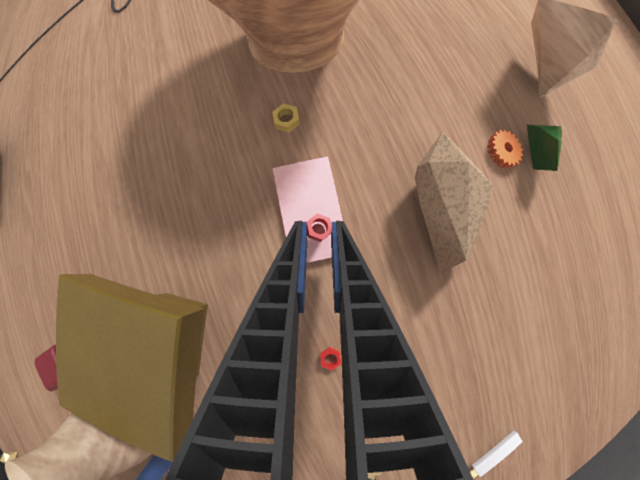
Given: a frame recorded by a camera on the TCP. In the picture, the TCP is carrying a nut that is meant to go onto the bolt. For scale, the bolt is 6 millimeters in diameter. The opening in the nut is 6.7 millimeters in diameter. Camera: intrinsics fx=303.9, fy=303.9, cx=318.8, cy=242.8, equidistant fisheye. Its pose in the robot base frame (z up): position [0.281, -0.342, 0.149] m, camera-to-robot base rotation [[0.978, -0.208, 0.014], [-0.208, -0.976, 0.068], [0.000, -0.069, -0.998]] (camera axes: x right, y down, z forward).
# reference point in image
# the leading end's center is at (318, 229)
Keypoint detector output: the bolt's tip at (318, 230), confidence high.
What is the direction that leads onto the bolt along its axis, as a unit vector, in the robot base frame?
[0.00, 0.00, -1.00]
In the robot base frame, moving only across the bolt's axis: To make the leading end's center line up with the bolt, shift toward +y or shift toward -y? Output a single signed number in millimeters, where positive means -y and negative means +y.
0.1
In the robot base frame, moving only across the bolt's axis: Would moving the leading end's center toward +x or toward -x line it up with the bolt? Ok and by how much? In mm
0.0 mm
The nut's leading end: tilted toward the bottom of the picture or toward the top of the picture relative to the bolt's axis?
Down
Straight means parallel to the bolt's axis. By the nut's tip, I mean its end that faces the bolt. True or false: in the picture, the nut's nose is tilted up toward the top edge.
False
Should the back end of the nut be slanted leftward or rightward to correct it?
It should be slanted leftward.
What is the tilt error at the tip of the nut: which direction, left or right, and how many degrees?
Left, 9°
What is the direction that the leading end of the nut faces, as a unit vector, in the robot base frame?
[-0.19, -0.12, -0.97]
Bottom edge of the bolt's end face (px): (318, 237)
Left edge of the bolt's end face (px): (311, 230)
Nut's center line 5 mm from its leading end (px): (320, 226)
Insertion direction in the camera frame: [0.00, 0.07, 1.00]
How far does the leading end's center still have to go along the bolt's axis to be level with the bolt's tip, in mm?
Can't tell exactly from nearly end-on: roughly 0 to 6 mm. A side view would help.
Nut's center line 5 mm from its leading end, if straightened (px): (317, 228)
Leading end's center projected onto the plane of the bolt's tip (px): (318, 230)
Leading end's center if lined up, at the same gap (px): (318, 229)
